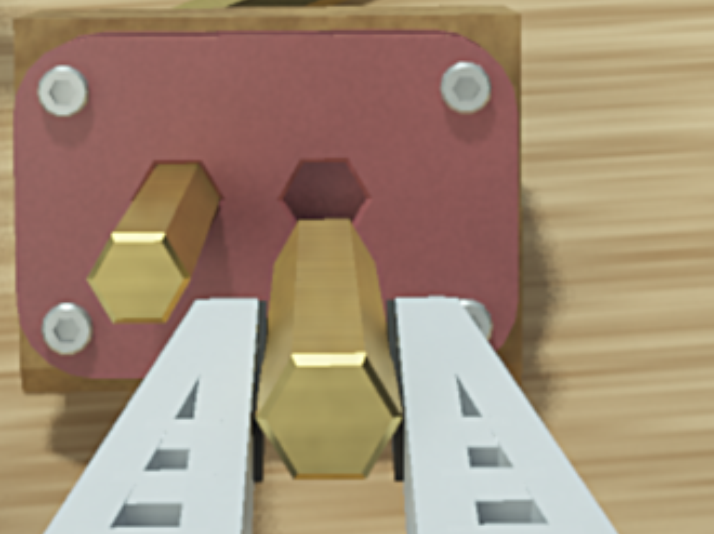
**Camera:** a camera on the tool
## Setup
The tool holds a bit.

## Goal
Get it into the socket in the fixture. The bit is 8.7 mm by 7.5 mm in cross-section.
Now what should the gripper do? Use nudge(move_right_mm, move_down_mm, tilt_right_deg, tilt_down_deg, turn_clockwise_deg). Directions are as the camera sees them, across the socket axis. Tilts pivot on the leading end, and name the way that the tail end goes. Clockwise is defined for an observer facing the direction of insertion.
nudge(0.0, 0.0, 0, 0, 0)
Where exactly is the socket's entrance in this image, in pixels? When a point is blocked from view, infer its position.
[324, 199]
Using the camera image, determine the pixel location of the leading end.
[324, 262]
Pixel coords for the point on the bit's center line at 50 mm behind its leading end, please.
[328, 388]
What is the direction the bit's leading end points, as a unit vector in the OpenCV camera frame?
[0.00, -0.05, 1.00]
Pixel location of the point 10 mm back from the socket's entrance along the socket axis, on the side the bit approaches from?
[324, 212]
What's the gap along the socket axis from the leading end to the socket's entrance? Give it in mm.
Hard to tell when looking along the axis: probably 23 to 47 mm. A side view would help.
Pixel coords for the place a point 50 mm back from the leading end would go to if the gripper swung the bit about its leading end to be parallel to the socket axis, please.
[325, 393]
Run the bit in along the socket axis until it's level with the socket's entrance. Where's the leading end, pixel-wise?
[324, 199]
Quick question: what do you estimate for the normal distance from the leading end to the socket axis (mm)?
0.1 mm
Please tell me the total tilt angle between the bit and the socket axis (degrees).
0.4°
